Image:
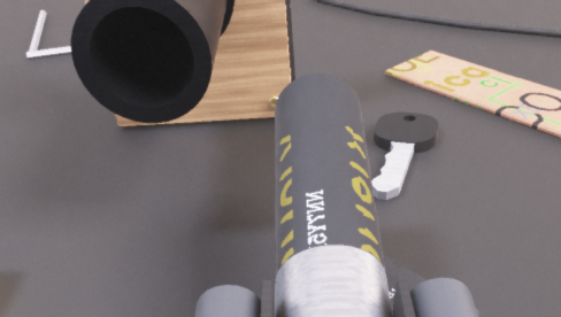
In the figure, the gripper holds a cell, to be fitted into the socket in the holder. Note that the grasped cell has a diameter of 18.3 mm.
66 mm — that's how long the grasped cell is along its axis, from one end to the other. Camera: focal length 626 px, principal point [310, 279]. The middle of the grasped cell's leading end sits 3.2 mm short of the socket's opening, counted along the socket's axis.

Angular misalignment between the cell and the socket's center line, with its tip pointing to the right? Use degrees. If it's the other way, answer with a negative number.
-2
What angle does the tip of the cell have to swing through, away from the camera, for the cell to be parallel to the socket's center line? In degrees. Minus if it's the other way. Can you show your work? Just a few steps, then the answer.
Tip at [317, 110]
50 mm back along its center line: [331, 290]
If it were straight, that would be at [331, 255]
The difference has a component of 38.4 px further from the camera
At about 4.99 px/mm, that's 38.4 / 4.99 = 7.7 mm
Its back end leans asin(7.7 / 50) = 9° that way, so its tip points nearer to the camera
So: +9
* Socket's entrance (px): [142, 59]
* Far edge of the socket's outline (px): [139, 106]
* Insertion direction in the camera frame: [-0.03, -0.65, 0.76]
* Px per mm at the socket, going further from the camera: 4.7
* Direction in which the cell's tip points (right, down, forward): [-0.04, -0.76, 0.65]
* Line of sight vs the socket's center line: 24°
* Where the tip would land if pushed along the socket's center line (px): [317, 104]
